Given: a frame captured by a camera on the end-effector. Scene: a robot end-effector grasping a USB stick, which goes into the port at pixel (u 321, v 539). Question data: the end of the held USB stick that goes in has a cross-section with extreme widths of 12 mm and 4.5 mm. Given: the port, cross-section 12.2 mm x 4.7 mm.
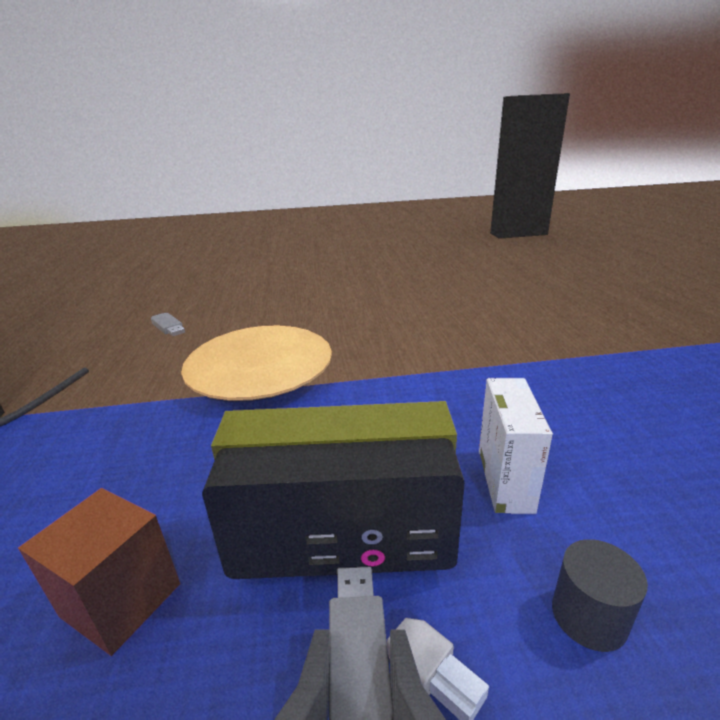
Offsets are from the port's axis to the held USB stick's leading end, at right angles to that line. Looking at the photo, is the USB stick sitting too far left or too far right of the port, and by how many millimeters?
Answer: Too far right, 13 mm
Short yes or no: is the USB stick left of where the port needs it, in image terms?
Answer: No
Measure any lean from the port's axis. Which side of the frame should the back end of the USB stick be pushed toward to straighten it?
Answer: Left
